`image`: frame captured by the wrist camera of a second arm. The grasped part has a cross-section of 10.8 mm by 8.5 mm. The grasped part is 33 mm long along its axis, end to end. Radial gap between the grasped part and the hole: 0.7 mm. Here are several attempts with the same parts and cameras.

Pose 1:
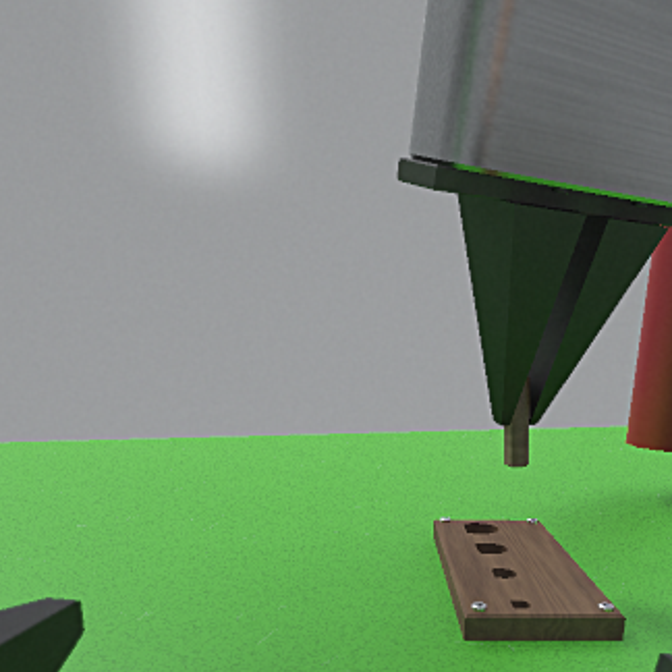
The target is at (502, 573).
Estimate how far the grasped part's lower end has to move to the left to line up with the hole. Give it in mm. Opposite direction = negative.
1.7

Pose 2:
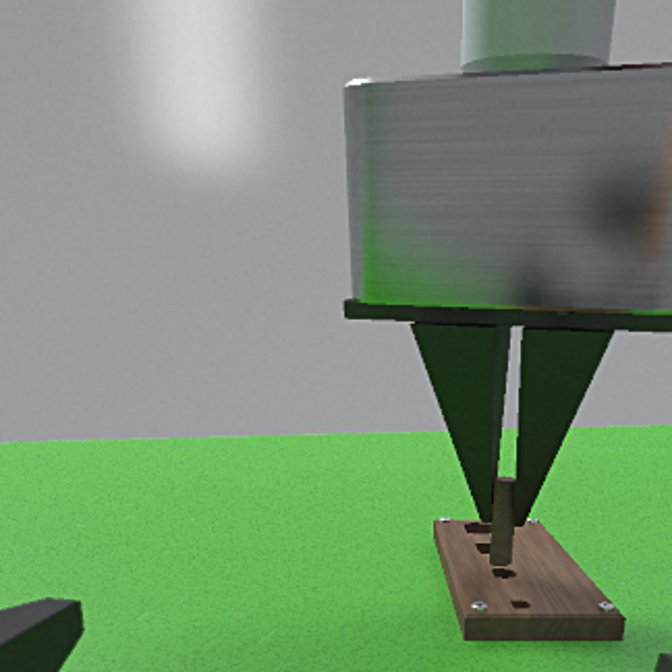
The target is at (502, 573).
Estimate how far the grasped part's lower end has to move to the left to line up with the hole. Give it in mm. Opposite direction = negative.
-1.9

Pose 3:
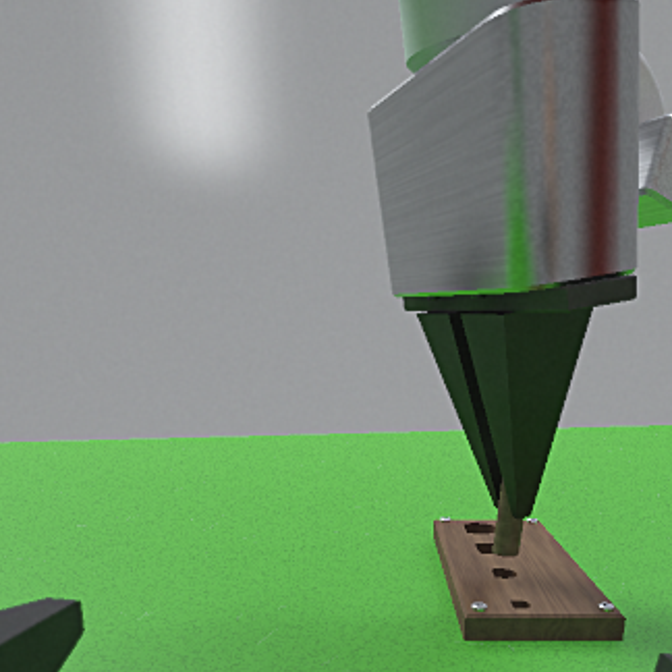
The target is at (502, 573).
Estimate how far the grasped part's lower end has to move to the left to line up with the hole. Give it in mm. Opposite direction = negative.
0.5

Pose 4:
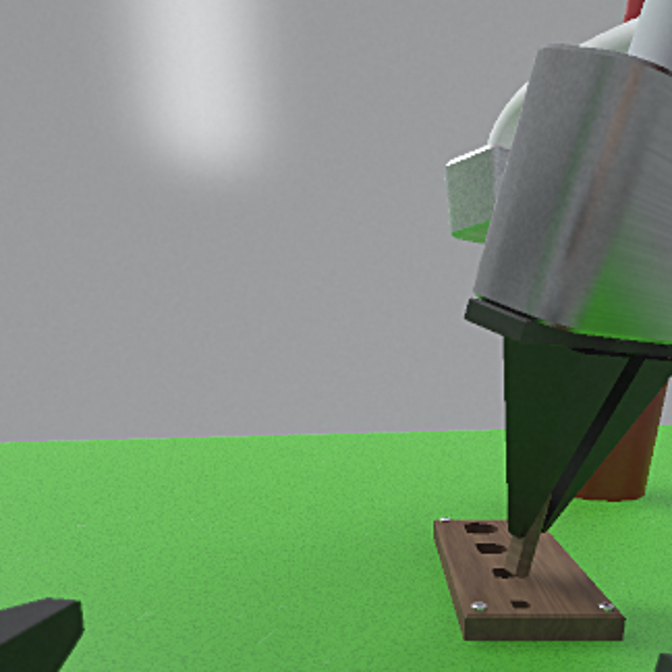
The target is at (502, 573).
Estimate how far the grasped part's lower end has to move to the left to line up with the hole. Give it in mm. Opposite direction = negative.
5.2

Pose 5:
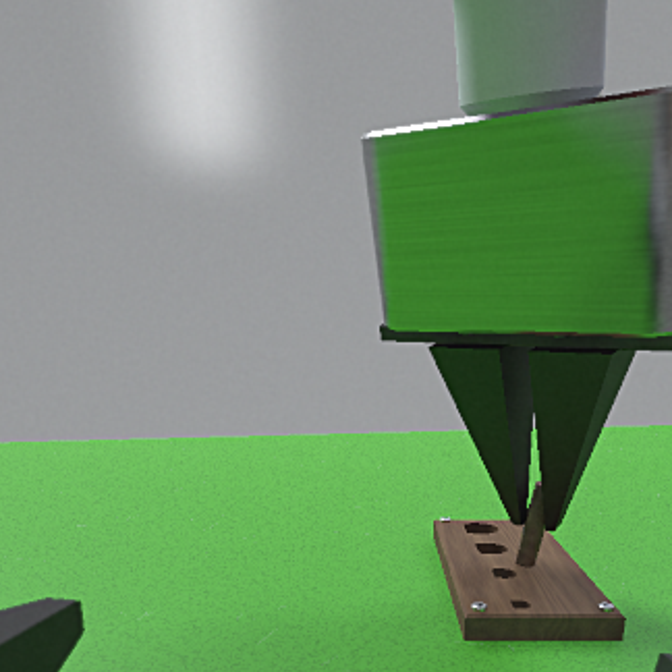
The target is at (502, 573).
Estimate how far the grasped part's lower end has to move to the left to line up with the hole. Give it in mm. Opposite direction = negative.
7.7
